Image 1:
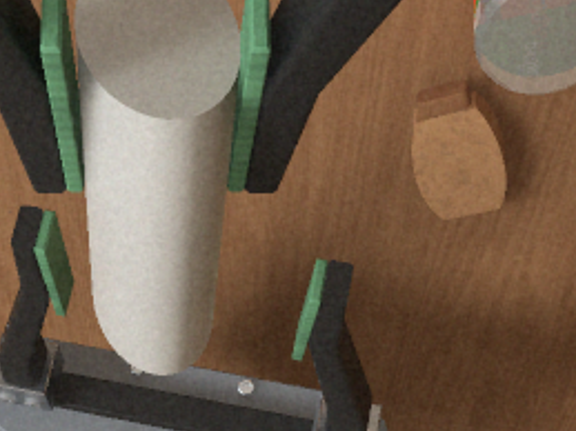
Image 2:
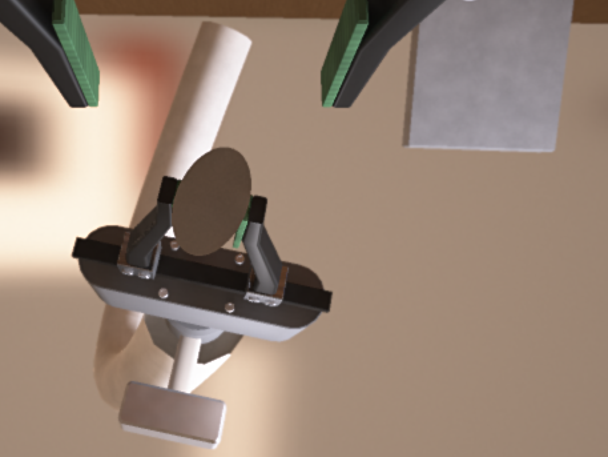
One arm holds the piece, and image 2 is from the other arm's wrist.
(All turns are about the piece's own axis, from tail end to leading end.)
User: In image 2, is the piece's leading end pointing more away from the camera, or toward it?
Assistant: toward
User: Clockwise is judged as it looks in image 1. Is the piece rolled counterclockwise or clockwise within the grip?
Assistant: counterclockwise
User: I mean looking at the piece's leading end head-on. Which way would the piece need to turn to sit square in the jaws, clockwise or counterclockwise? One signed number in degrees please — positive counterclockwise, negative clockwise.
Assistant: 11
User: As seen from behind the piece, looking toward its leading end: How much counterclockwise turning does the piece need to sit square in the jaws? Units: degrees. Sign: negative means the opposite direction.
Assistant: -11
